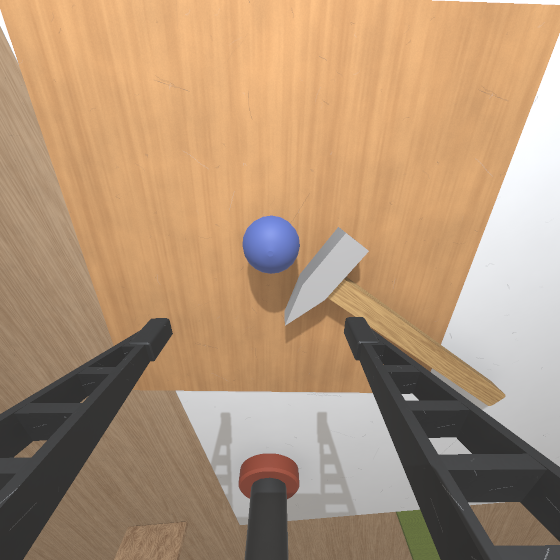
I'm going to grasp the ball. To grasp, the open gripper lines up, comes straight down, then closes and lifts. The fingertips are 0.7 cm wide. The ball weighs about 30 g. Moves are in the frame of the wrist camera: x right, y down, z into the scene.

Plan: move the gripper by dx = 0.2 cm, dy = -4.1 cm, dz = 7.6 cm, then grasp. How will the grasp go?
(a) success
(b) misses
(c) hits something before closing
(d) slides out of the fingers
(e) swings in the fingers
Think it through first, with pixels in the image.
Open fingertips: [218, 256] and [320, 256]
Their height above the table: 2.7 cm
Way in: clear.
The fingers overlap it by 1.8 cm from their tips.
Width at the pads: 4.2 cm
Once gripped, the pads press on it about 15° from head-on.
Weight: about 30 g
Center of mass: [271, 245], 0.8 cm horizontally from the middle of where it's gripped
The pads can hold that.
Answer: a
